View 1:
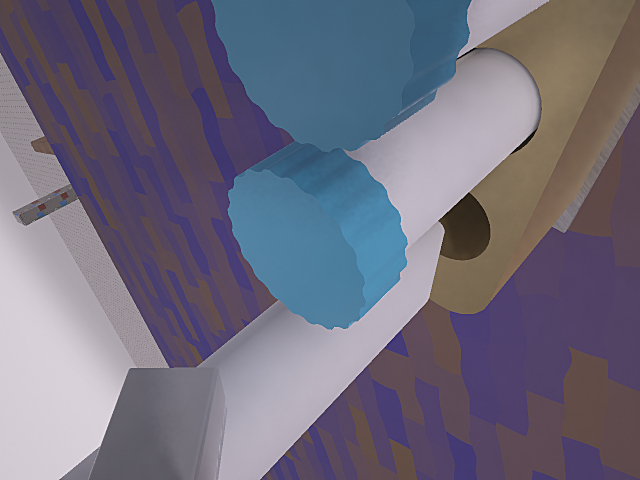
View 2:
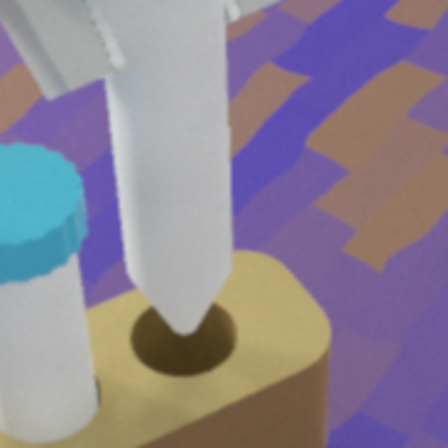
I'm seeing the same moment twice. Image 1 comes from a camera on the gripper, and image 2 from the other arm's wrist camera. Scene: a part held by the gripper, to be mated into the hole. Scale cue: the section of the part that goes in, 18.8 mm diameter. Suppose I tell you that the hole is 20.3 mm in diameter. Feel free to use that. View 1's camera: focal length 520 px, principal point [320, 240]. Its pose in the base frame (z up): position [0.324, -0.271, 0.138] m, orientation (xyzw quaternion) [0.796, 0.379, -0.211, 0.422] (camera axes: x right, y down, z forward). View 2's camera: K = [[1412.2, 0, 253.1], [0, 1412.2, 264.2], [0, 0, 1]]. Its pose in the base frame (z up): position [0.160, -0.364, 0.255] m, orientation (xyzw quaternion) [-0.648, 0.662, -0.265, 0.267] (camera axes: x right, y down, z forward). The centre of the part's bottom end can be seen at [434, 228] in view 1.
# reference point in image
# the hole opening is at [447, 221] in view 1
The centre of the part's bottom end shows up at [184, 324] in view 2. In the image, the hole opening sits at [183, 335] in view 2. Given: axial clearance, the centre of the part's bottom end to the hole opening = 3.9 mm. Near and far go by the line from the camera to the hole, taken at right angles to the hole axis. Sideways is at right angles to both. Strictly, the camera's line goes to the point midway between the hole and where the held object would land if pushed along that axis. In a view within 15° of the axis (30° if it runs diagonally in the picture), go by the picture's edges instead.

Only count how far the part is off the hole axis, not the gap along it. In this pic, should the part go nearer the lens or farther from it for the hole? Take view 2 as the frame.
Farther
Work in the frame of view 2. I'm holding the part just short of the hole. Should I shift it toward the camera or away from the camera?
I should shift it away from the camera.
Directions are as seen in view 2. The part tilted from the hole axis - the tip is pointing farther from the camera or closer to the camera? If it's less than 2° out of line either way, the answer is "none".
none
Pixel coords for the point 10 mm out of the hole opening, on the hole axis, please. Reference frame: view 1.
[422, 244]
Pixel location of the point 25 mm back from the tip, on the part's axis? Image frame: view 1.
[364, 294]
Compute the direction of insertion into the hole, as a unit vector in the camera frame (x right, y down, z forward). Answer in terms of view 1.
[0.66, -0.51, 0.56]
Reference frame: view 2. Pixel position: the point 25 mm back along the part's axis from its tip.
[177, 228]
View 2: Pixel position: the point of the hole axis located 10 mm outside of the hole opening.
[181, 299]
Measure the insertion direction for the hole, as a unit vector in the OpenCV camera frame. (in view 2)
[0.01, 0.70, 0.72]
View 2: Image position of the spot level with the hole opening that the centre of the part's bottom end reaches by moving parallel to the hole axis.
[185, 338]
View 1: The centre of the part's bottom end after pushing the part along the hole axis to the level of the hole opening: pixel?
[444, 219]
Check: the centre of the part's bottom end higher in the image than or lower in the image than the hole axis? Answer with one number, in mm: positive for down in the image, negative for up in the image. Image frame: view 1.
-0.7
